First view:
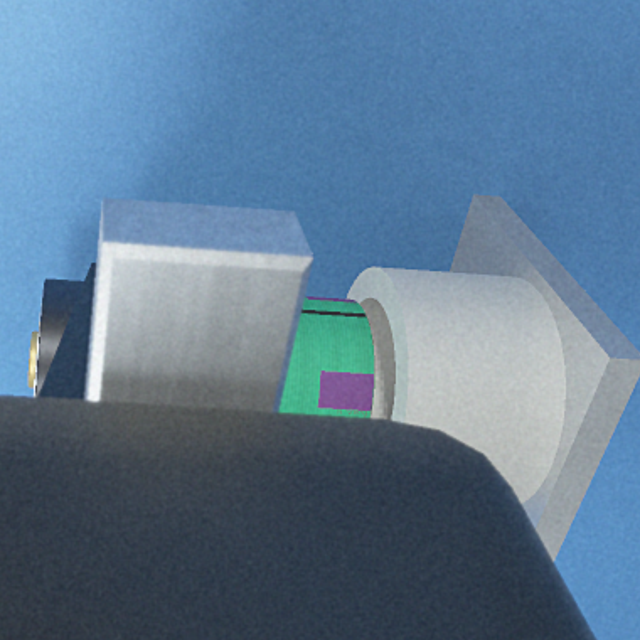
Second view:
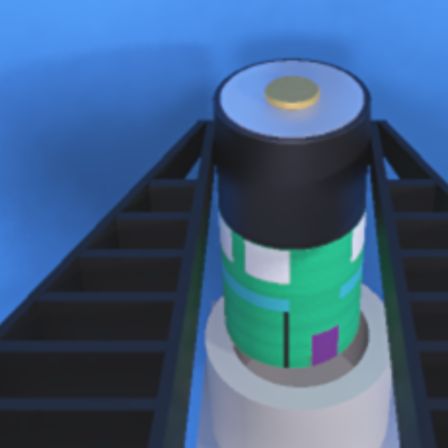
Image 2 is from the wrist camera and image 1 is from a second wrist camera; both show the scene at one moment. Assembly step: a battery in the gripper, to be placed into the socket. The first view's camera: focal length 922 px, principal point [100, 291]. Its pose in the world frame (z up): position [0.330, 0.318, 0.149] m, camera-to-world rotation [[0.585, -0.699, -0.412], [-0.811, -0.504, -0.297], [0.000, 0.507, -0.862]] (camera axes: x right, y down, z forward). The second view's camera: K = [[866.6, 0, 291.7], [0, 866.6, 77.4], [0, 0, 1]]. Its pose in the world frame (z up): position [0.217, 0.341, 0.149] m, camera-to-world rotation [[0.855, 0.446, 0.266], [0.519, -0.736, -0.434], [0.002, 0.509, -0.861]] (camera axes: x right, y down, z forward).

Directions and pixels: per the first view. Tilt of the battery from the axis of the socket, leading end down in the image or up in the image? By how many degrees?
0 degrees
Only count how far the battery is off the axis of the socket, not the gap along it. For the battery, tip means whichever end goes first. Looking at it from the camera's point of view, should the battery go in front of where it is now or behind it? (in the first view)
front
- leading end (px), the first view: [348, 380]
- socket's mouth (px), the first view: [364, 381]
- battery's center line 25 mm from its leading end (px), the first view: [194, 370]
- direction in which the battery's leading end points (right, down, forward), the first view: [1.00, 0.07, 0.04]
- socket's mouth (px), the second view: [300, 331]
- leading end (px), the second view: [292, 316]
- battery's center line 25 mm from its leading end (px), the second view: [292, 215]
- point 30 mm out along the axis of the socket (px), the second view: [300, 208]
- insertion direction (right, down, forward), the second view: [0.00, 0.86, 0.51]
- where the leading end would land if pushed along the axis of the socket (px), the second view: [292, 322]
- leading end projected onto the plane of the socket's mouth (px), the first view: [359, 380]
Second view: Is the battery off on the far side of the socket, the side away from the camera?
Yes
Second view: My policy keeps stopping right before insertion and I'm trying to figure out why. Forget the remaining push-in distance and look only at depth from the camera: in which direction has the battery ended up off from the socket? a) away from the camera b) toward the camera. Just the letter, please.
a
